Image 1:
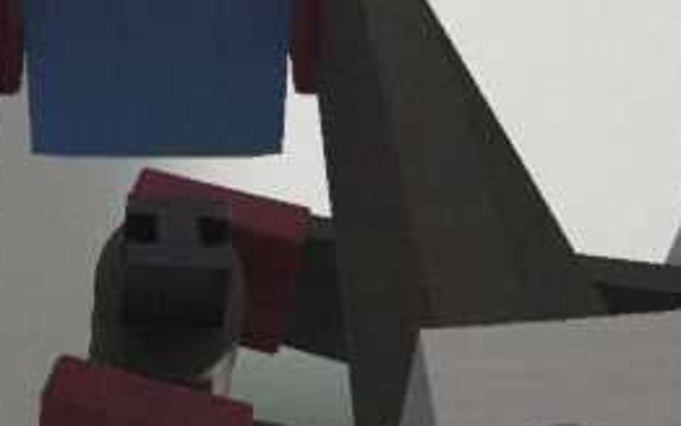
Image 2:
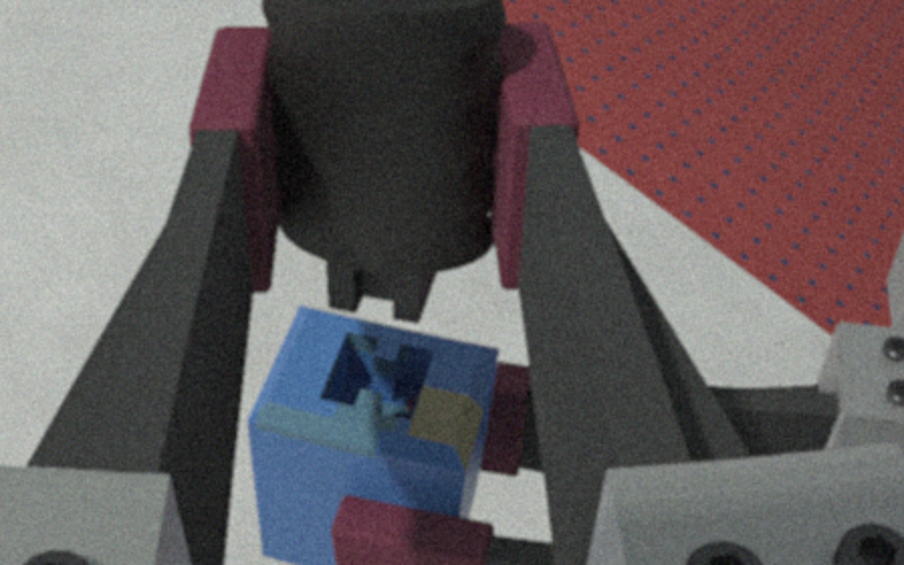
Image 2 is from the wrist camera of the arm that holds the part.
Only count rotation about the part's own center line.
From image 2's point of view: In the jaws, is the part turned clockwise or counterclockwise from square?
clockwise
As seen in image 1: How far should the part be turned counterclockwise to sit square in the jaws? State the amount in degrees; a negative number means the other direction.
-15
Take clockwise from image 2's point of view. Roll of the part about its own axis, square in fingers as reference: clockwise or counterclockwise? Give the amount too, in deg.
15° clockwise
